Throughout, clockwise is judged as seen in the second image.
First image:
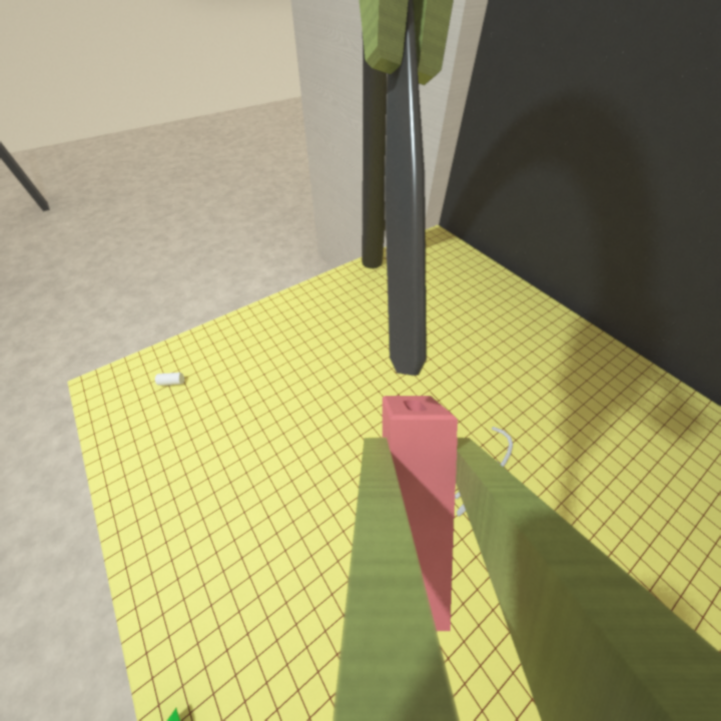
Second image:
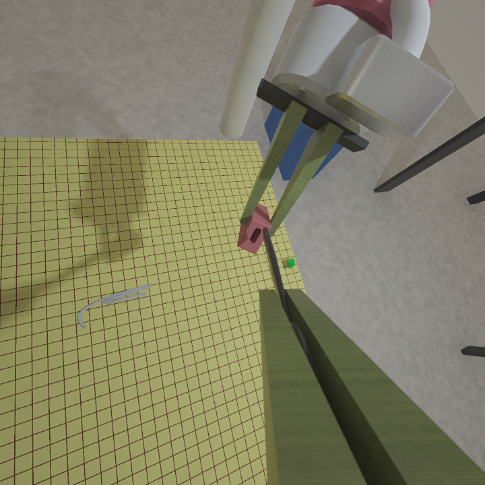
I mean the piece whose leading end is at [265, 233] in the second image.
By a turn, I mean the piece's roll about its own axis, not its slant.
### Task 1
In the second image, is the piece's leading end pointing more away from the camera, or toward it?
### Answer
away
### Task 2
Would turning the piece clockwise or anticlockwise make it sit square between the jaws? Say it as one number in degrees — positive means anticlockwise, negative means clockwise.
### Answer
-7
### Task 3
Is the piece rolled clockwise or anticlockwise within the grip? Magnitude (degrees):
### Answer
anticlockwise, 7 degrees
